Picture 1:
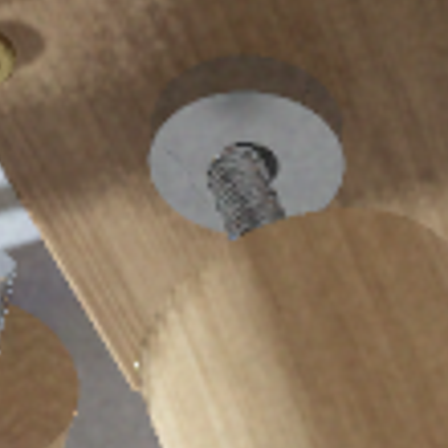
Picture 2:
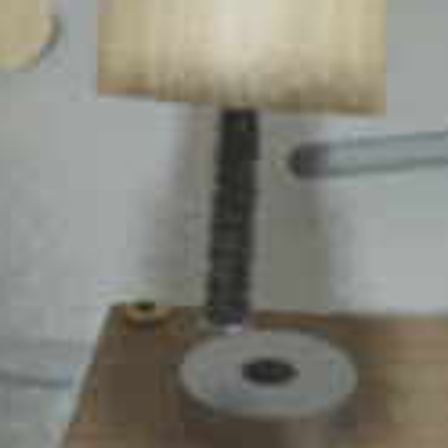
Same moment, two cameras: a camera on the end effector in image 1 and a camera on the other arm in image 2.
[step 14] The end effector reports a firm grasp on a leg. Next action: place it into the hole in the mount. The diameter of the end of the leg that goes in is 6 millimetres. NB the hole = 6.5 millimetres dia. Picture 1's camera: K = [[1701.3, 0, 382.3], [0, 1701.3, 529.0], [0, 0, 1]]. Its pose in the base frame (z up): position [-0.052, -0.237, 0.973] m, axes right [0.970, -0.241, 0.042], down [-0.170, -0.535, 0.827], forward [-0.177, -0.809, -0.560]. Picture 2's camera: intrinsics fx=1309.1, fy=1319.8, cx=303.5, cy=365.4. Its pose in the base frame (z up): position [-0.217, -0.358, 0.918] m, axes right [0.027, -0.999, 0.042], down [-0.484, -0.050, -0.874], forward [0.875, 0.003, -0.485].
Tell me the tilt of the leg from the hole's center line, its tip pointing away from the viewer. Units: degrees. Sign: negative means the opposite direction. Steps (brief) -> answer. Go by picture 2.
If it were straight, the leg would be seen about 63° from end-on
It's seen about 79° from end-on
Its rear end leans 79 - 63 = 16° away from the viewer, so its tip points toward the viewer
=> -16
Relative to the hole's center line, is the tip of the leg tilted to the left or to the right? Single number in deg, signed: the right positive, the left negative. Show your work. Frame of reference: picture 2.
Tip at [225, 325]
30 mm back along its center line: [244, 43]
If it were straight, that would be at [229, 54]
The difference has a component of 13.6 px to the right
At about 9.81 px/mm, that's 13.6 / 9.81 = 1.4 mm
Its rear end leans asin(1.4 / 30) = 3° that way, so its tip points to the left
=> -3
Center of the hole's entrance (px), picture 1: [247, 166]
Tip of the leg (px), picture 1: [233, 169]
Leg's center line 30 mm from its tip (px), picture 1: [327, 391]
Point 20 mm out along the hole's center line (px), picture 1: [246, 316]
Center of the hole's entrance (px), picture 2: [268, 371]
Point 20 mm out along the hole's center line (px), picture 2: [274, 203]
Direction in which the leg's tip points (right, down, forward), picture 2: [-0.08, 0.97, 0.22]
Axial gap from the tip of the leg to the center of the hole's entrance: 5.4 mm
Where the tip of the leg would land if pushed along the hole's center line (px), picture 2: [225, 368]
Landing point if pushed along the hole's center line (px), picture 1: [233, 131]
